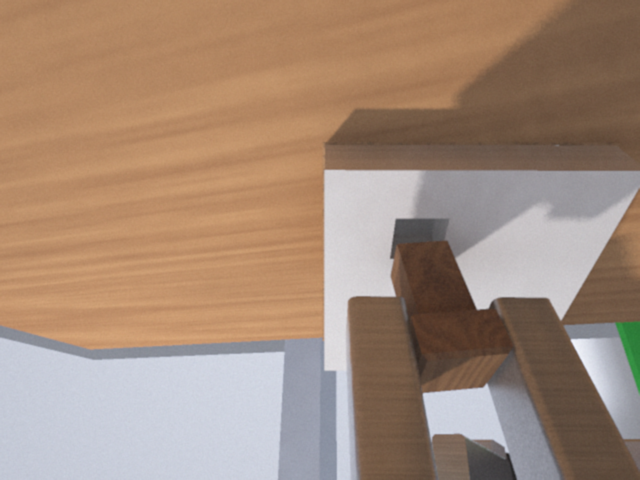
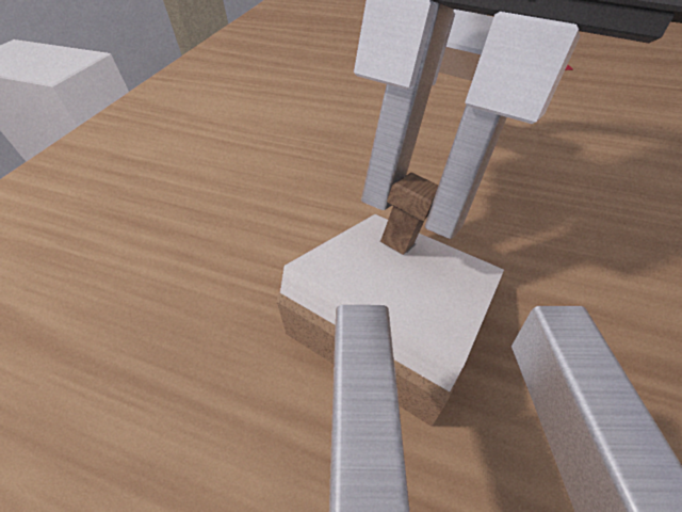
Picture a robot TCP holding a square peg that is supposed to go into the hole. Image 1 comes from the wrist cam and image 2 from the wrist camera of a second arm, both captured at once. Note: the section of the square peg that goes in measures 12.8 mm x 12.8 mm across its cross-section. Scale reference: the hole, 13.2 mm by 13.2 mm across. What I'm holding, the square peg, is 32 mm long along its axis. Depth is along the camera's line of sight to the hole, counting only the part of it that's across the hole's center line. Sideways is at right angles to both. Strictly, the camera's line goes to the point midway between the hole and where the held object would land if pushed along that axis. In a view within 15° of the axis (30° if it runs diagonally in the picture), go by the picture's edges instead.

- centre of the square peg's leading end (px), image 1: (417, 257)
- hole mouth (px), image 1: (418, 239)
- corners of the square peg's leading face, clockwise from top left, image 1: (396, 242), (447, 239), (436, 271), (389, 274)
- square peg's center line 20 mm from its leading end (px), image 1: (440, 325)
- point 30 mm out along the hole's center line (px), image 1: (446, 335)
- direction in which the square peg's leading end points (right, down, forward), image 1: [-0.09, -0.73, 0.68]
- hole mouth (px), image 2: (399, 242)
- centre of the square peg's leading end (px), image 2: (397, 243)
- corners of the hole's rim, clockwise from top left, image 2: (382, 241), (393, 233), (416, 243), (407, 252)
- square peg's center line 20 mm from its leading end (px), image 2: (411, 208)
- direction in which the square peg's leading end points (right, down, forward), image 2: [-0.22, 0.75, 0.63]
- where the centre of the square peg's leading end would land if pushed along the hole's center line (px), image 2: (396, 245)
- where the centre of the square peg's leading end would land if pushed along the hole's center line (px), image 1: (416, 253)

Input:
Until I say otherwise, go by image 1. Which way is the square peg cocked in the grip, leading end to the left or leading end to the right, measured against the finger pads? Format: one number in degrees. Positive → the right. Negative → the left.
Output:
-6

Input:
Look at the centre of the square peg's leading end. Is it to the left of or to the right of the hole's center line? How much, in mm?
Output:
1.5 mm left

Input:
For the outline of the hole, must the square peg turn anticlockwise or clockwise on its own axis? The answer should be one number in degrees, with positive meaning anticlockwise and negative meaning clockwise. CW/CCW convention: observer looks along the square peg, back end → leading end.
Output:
0

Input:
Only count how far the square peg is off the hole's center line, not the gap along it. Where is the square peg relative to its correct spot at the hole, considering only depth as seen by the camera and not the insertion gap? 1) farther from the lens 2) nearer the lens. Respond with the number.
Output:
1

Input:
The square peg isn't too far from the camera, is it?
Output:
Yes, it is.

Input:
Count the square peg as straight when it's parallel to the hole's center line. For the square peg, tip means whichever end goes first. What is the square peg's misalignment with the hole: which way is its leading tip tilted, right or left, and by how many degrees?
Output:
Left, 3 degrees

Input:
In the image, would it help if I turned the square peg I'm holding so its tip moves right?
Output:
Yes

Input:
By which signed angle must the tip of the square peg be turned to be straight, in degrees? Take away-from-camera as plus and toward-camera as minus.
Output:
+10°

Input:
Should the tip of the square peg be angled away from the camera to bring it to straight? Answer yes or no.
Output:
yes

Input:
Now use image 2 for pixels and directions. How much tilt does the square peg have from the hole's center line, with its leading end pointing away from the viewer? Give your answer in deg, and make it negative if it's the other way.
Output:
9
